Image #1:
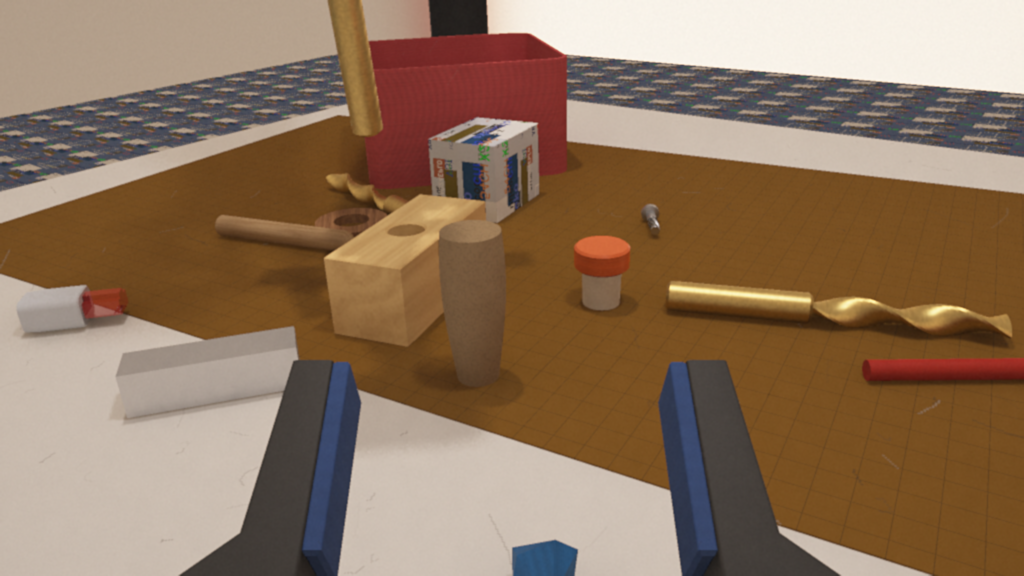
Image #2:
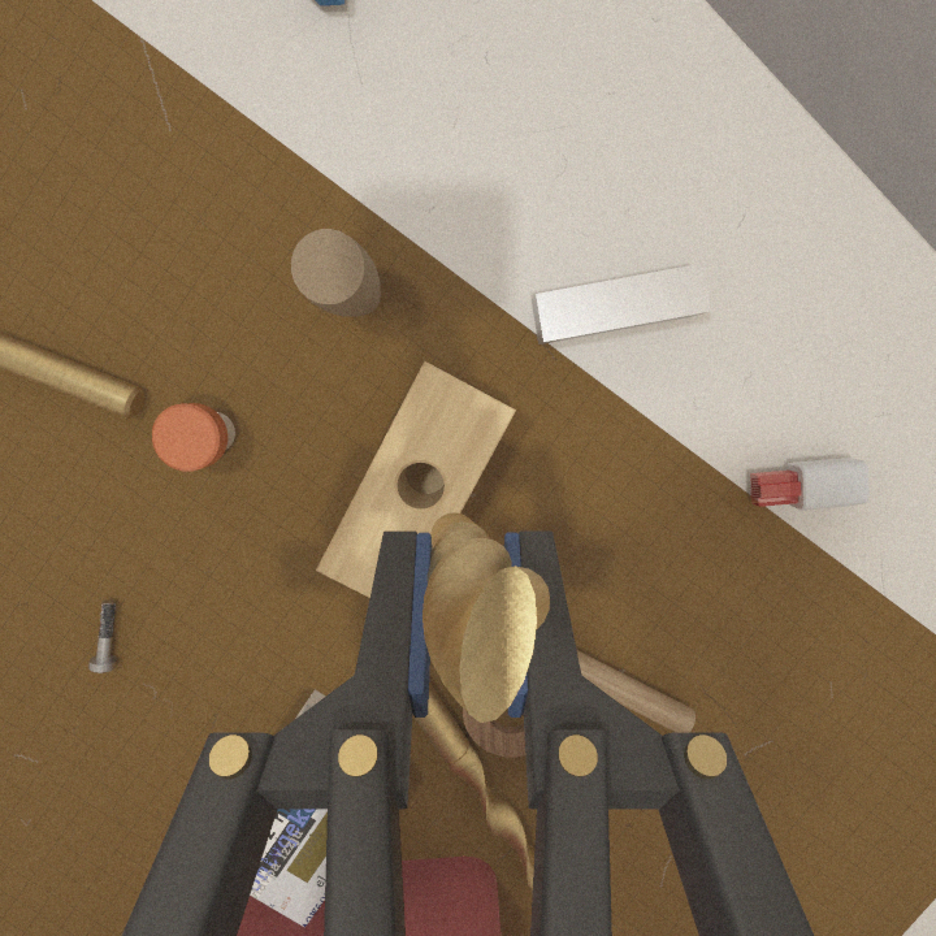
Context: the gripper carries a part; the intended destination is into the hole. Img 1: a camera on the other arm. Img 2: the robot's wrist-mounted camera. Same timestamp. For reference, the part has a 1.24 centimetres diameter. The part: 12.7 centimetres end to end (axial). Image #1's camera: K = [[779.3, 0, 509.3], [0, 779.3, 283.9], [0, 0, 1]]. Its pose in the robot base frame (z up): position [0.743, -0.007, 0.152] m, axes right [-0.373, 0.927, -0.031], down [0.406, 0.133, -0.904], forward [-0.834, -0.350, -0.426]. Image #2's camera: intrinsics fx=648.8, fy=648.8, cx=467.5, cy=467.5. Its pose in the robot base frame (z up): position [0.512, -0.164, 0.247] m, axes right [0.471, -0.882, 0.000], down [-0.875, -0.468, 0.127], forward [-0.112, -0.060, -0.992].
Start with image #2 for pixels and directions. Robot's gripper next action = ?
Tilt the part's back end 3 degrees to the left and 9 degrees toward the bottom of the picture, pivoting on its leading end. Move the part 12 mm to the left and 7 mm toward the top of the picture. Then slide it straight in.
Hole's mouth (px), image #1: (405, 228)
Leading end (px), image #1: (368, 132)
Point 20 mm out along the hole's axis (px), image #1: (401, 183)
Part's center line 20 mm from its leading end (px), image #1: (359, 84)
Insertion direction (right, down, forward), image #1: [0.03, 0.90, 0.43]
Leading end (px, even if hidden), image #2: (453, 535)
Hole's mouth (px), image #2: (420, 486)
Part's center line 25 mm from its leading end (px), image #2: (456, 542)
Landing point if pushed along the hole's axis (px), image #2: (456, 507)
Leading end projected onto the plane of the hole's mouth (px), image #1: (378, 224)
